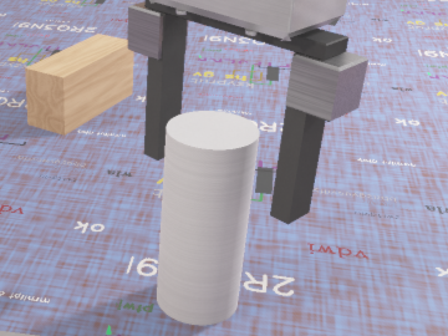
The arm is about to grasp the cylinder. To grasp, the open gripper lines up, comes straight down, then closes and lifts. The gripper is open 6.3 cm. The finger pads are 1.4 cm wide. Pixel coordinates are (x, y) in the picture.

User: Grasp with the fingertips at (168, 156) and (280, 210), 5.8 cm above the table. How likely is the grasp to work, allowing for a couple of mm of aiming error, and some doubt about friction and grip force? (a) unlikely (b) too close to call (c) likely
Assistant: c
